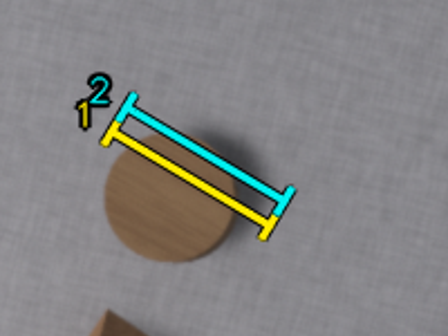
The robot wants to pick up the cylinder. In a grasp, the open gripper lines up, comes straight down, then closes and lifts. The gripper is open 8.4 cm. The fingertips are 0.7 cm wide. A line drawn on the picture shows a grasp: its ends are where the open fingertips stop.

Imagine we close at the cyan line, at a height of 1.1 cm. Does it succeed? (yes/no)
no
